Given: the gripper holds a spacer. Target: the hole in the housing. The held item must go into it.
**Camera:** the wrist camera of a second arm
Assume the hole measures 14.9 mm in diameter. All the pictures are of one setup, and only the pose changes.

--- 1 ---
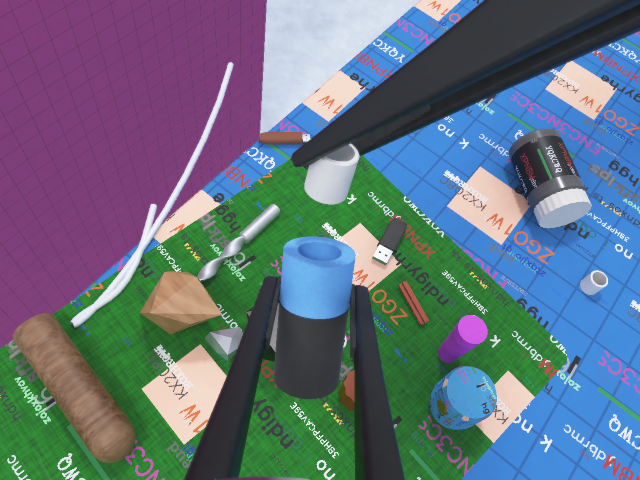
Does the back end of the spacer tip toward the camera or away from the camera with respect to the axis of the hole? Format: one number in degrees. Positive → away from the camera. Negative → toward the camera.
-19

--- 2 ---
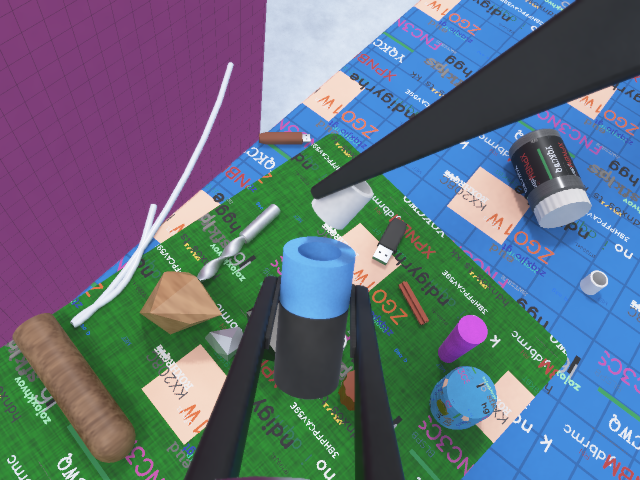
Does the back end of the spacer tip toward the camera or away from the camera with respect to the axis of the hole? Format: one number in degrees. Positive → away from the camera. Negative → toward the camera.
-6

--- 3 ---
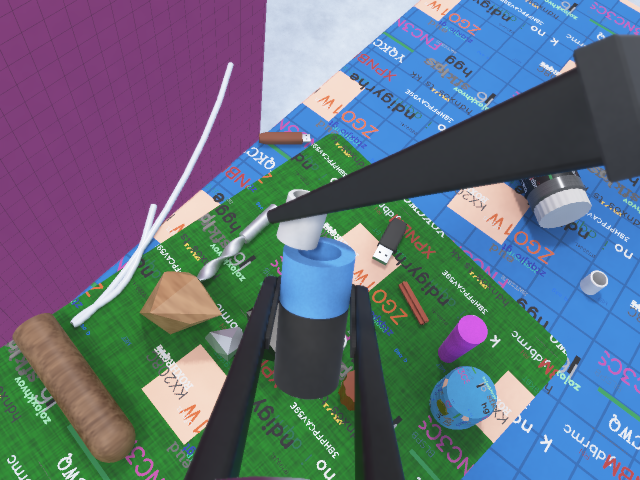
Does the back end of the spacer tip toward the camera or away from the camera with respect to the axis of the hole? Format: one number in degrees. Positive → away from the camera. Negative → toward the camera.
0
